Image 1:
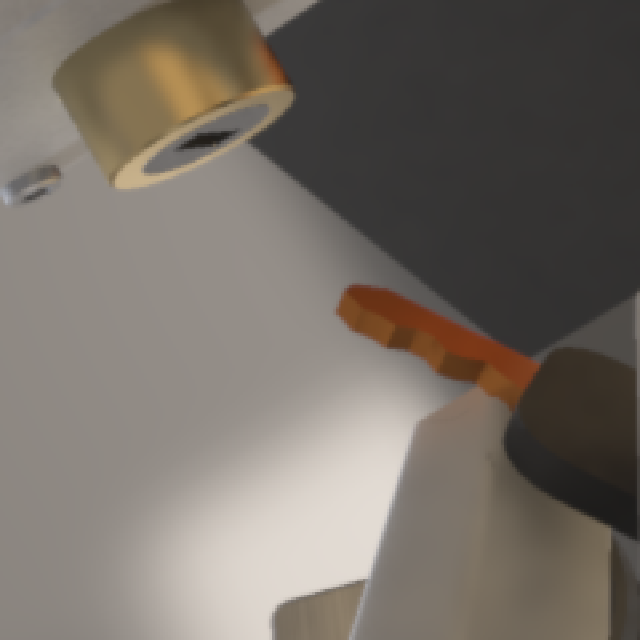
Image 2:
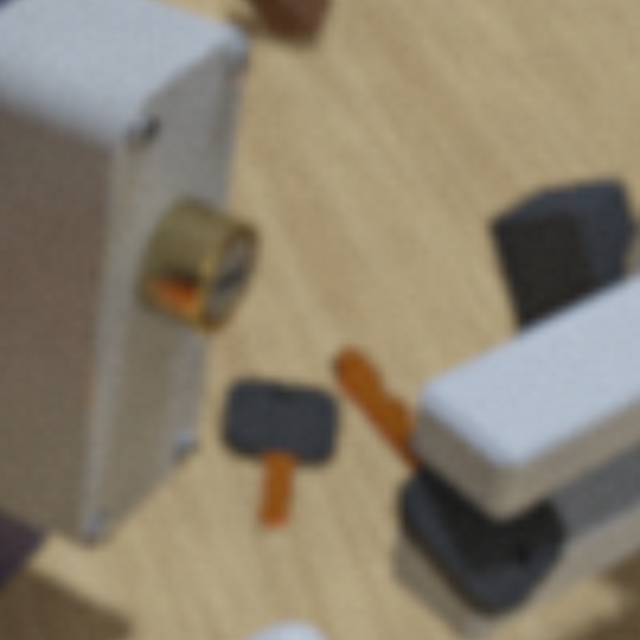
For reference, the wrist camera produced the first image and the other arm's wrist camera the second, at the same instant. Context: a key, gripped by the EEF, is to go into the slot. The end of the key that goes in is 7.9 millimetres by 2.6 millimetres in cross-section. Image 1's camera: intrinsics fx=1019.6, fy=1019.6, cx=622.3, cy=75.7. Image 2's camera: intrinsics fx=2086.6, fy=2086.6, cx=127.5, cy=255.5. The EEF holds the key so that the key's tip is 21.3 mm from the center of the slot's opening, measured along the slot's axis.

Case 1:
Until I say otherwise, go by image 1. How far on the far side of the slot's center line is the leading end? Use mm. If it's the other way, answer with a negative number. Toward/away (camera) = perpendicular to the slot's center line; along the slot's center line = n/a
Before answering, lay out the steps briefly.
Image 1: leading end at [344, 297], slot at [207, 139]
Image 2: leading end at [338, 351], slot at [230, 279]
Let g be the gap along the axis, d the offset away from image 1's camera, and s the offset to the right in image 1
s ≈ 3.7 mm
In image 1 it looks 20.9 mm out along the axis: 0.98 g + 0.22 d = 20.9
In image 2 it looks 19.9 mm out along the axis: 0.93 g - 0.36 d + 0.07 s = 19.9
Solving: g = 21.3 mm, d = 0.3 mm
So: 0.3

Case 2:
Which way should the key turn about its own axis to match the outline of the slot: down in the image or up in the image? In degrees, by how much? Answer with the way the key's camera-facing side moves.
Up, 4°

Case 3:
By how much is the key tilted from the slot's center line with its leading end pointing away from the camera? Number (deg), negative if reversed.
15

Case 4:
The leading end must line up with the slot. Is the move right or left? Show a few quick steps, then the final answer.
Leading end at [344, 297], slot at [207, 139]
Gap along the axis ≈ 21.3 mm
Pushed straight in, it lands at [241, 123]
Its miss has a component of 37.7 px right
Scale that way ≈ 10.19 px/mm
Offset = 37.7 / 10.19 = 3.7 mm
So: Left

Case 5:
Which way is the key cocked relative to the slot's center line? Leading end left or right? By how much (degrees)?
Left, 30°

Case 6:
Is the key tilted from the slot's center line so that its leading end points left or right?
Left
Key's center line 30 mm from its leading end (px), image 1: [604, 428]
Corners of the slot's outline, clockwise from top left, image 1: [170, 151], [197, 133], [242, 128], [217, 145]
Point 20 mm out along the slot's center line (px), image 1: [304, 306]
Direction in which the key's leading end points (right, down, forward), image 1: [-0.90, -0.42, 0.11]
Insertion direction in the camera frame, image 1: [-0.53, -0.85, 0.08]
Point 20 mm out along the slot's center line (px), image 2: [340, 326]
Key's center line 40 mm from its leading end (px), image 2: [505, 548]
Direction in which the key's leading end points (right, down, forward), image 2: [-0.64, -0.76, 0.05]
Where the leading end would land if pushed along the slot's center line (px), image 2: [221, 301]
